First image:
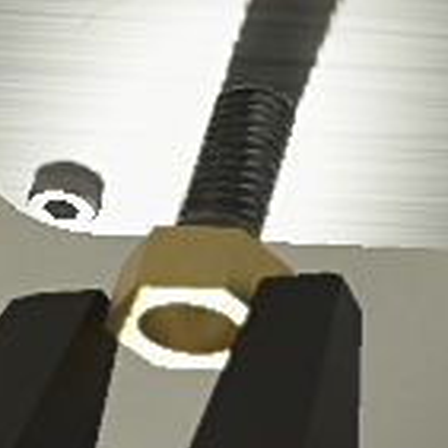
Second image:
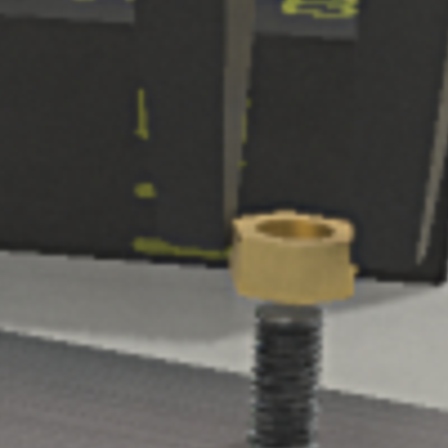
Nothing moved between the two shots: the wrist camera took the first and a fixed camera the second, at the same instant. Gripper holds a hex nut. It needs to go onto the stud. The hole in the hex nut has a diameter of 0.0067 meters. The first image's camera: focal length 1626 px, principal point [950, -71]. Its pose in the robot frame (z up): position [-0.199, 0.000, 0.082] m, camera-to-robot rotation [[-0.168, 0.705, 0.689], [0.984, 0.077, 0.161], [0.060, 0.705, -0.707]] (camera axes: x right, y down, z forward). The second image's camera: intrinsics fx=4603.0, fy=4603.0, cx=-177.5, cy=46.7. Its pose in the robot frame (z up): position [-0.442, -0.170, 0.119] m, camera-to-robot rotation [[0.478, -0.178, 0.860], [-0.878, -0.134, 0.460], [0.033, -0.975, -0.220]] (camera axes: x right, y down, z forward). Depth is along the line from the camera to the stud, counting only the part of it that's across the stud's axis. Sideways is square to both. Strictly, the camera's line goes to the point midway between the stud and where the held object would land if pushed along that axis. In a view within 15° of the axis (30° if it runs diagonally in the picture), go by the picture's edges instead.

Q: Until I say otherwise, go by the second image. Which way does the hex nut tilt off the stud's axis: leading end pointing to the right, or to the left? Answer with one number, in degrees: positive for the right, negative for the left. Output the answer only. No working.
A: 0.0
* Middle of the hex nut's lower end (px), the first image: [210, 264]
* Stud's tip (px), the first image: [215, 239]
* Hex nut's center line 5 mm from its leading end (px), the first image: [190, 328]
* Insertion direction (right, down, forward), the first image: [-0.06, -0.70, 0.71]
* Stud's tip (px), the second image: [289, 310]
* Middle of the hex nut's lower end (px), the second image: [291, 288]
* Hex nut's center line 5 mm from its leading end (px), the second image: [294, 230]
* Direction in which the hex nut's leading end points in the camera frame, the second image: [-0.03, 0.97, 0.22]
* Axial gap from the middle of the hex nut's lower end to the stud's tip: 1.8 mm
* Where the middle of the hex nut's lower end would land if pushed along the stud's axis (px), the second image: [290, 309]
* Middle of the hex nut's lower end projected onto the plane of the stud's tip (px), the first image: [217, 241]
